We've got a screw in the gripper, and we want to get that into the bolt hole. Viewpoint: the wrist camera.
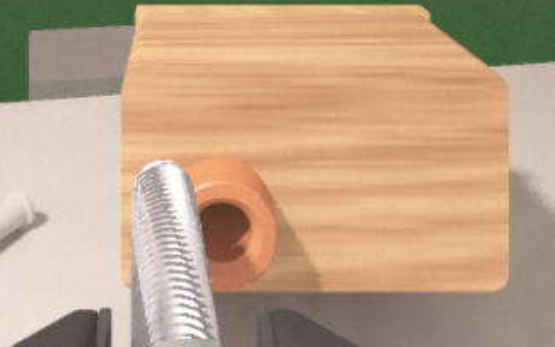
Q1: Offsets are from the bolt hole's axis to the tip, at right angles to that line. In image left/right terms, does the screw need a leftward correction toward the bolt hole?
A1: No

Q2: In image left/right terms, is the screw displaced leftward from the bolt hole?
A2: Yes

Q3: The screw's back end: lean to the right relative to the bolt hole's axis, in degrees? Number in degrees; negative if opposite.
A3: 4

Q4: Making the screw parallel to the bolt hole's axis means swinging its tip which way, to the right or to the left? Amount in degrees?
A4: 4 degrees right

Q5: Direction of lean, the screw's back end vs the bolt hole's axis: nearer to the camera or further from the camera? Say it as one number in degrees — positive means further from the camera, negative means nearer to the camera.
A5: -2

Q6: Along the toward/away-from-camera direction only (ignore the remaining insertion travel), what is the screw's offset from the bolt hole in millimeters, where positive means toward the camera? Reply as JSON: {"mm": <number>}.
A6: {"mm": 13}

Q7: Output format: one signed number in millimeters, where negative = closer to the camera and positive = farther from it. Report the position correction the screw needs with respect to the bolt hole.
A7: 13

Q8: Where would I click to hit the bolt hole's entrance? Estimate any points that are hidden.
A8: [222, 237]

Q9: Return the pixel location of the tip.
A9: [162, 190]

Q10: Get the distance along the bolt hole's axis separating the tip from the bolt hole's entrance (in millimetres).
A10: 7

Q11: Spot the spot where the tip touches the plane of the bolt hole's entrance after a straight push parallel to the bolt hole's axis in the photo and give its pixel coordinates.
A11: [163, 172]

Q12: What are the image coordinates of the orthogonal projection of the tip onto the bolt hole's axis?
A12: [224, 258]
